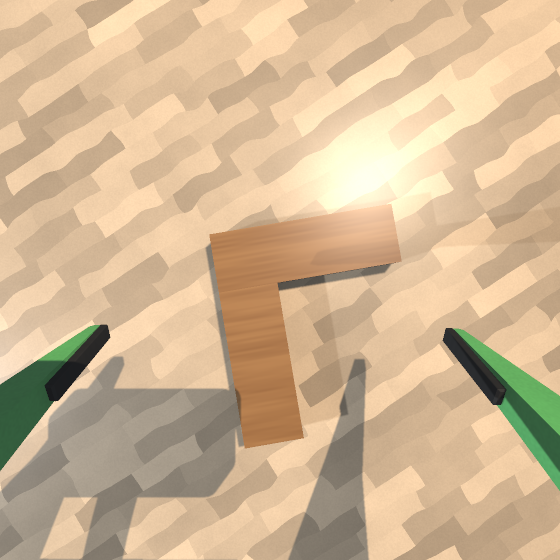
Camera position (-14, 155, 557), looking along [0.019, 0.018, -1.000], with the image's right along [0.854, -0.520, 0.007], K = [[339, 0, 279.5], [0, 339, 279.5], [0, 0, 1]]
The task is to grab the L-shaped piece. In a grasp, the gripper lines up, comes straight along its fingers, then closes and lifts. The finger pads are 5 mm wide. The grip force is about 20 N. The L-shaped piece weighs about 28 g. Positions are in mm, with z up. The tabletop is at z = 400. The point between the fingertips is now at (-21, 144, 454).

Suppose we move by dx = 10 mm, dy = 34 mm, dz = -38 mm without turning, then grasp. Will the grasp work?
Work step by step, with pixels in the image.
Open fingertips: (134, 236) and (376, 239)
Their height above the table: 15 mm
Way in: clear.
Between the pads: nothing. They close 2 mm short of it.
Answer: No
